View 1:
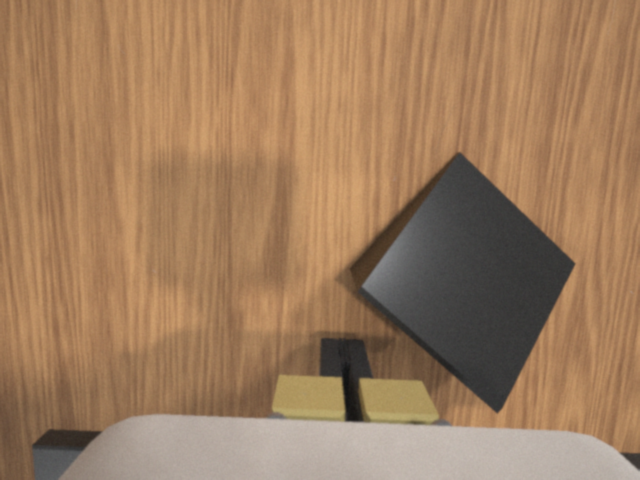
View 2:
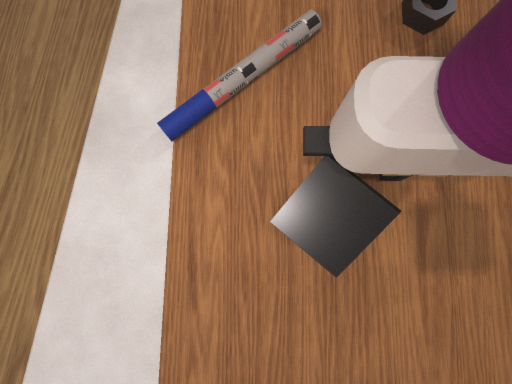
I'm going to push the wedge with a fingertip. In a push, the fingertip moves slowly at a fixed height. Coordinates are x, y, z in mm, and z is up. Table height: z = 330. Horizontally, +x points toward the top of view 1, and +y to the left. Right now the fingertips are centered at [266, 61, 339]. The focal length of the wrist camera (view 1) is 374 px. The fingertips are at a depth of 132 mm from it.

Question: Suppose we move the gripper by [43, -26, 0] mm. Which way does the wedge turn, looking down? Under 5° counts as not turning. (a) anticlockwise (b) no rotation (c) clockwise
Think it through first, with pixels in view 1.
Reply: The push goes from [340, 364] to [418, 244].
In view 1, it goes mostly up.
The center of mass is at [454, 287].
The push's line passes left of the center of mass.
Pushing up, left of the center of mass, turns it clockwise.
Answer: c

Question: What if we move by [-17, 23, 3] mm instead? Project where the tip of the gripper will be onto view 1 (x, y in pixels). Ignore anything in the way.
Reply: [275, 414]

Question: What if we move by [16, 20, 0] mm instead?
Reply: [282, 320]
